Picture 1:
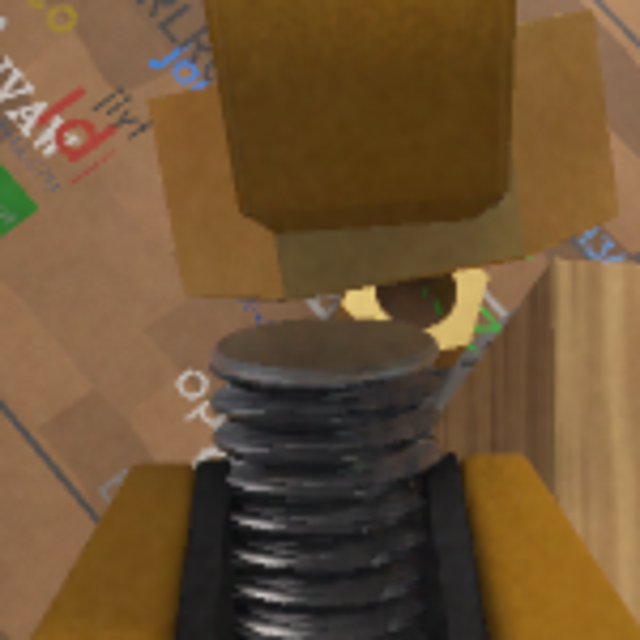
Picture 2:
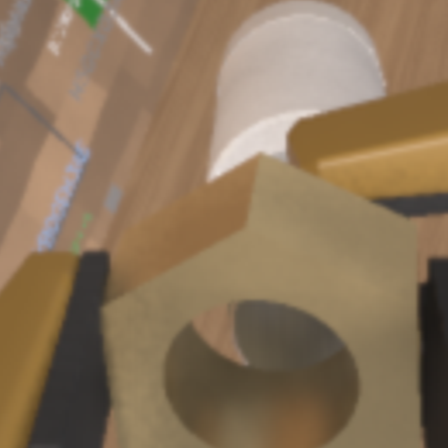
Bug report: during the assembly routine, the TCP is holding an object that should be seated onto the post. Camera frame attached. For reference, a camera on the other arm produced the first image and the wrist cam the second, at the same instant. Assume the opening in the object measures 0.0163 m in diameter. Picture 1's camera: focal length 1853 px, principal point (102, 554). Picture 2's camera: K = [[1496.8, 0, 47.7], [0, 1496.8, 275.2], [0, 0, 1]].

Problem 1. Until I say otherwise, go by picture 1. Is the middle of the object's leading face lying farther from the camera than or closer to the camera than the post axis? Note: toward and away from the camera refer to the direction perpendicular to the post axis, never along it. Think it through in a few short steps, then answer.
Picture 1: leading end at (397, 258), post at (323, 341)
Picture 2: leading end at (273, 296), post at (311, 324)
Let g be the gap along the axis, d the offset away from picture 1's camera, and s the offset to the right in picture 1
s ≈ 5.0 mm
In picture 1 it looks 5.5 mm out along the axis: 0.97 g + 0.24 d = 5.5
In picture 2 it looks -3.3 mm across the axis (right is positive): -1.0 d + 0.01 s = -3.3
Solving: g = 4.8 mm, d = 3.4 mm
Answer: Farther

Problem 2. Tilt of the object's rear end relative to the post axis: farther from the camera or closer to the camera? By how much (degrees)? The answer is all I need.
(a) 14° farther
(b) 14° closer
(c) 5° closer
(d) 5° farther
d
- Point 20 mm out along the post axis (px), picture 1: (317, 35)
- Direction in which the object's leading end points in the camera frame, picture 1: [0.19, 0.95, 0.24]
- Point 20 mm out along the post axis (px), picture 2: (315, 424)
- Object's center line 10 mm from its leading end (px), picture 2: (263, 358)
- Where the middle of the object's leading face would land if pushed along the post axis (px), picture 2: (273, 276)
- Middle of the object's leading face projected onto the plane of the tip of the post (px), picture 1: (398, 328)

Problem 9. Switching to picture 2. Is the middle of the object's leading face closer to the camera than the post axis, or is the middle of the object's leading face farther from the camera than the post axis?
Closer
